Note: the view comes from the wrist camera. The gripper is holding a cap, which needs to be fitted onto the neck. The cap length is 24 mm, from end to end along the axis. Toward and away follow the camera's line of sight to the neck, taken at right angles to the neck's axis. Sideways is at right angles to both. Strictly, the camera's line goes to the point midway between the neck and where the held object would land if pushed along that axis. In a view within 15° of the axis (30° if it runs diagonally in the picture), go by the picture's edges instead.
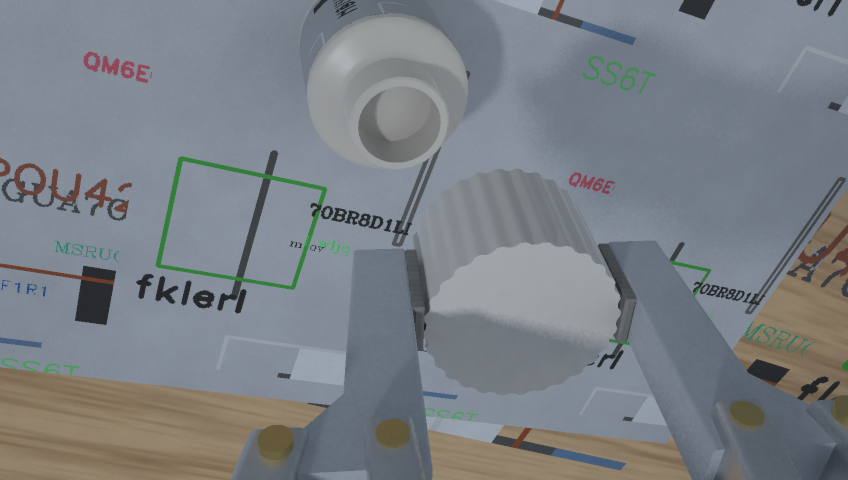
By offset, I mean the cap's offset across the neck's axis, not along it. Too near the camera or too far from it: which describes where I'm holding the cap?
Too near the camera.
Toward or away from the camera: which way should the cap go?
Away from the camera
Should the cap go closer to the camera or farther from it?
Farther
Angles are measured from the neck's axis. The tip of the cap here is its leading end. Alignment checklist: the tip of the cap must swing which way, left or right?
left
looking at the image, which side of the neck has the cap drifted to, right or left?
right
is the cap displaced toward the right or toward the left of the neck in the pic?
toward the right
